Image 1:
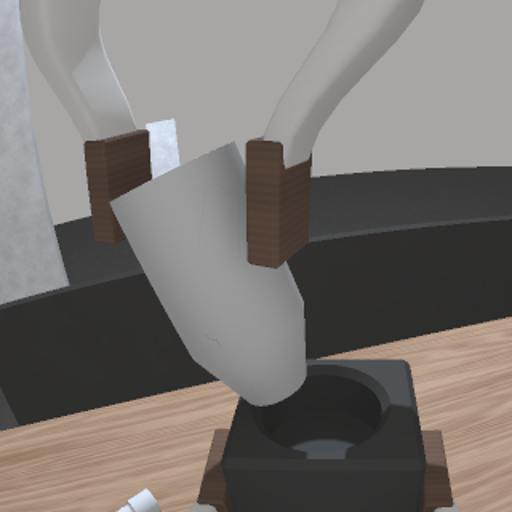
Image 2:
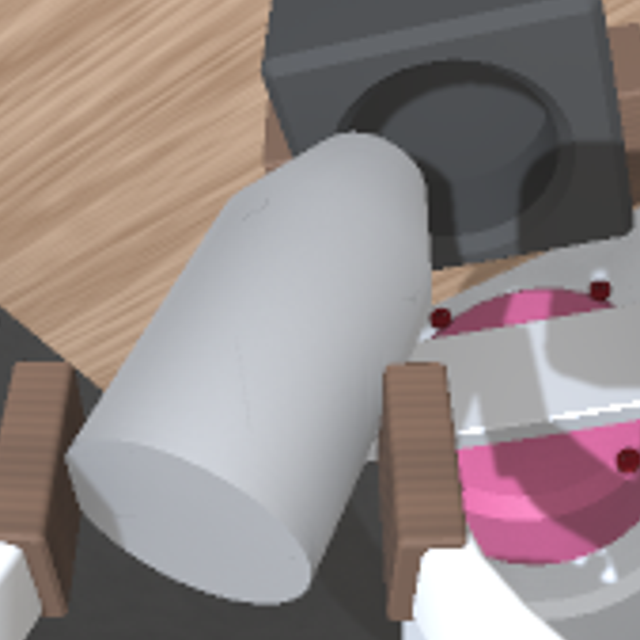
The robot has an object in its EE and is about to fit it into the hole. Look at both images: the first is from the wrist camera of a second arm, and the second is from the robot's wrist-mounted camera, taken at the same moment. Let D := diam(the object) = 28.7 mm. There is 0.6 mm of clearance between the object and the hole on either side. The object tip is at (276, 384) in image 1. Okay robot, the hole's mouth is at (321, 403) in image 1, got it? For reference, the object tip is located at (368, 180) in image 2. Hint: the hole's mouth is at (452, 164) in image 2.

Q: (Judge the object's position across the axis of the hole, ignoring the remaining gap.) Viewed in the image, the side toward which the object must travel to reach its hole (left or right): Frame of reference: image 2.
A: Right

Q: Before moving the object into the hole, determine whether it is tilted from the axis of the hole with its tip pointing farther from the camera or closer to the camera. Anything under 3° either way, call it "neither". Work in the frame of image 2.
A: neither

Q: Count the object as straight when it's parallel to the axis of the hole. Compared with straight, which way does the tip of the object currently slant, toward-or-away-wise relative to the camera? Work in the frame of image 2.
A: Toward the camera

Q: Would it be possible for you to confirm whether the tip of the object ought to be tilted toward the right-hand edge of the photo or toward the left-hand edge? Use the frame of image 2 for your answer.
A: It ought to be tilted toward the left-hand edge.
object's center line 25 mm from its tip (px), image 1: (231, 296)
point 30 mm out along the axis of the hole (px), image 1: (315, 291)
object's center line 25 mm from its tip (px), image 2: (297, 314)
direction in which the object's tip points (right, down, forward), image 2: [0.39, -0.64, 0.66]
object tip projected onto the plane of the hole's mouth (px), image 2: (369, 163)
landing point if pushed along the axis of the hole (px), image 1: (277, 396)
